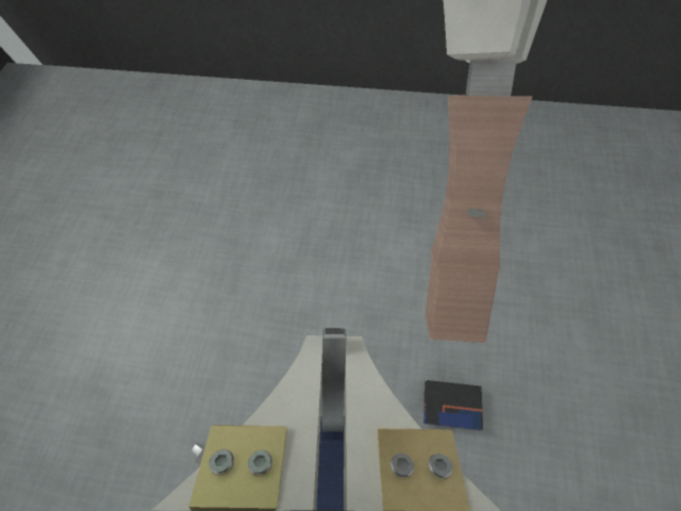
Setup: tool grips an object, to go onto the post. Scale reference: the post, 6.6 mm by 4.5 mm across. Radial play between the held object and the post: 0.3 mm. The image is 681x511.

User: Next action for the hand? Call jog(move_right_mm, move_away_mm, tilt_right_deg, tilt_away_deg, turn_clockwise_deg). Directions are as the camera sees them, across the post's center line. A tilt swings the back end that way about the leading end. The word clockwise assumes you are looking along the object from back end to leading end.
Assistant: jog(-32.8, -7.0, 0, -1, -7)

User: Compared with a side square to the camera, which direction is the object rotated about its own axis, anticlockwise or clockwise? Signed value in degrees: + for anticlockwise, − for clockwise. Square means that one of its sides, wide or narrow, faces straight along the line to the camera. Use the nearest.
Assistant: 14

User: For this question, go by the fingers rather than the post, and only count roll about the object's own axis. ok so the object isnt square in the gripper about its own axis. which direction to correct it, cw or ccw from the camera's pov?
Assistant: cw

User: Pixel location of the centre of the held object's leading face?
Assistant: (453, 328)

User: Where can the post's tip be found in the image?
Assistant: (334, 331)

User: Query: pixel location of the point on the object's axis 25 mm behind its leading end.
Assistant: (465, 245)

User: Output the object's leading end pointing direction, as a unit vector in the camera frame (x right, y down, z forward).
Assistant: [-0.02, 0.93, 0.37]

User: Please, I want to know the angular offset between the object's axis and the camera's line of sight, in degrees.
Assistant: 59

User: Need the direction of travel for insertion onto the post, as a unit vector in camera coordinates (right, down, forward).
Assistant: [-0.02, 0.93, 0.38]

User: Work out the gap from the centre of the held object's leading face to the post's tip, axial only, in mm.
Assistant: 1

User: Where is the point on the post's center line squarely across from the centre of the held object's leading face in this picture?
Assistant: (334, 328)

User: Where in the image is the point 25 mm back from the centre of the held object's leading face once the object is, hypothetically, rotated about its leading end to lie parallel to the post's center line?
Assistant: (466, 245)

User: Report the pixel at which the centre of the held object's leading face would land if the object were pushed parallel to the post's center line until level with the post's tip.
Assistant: (453, 331)
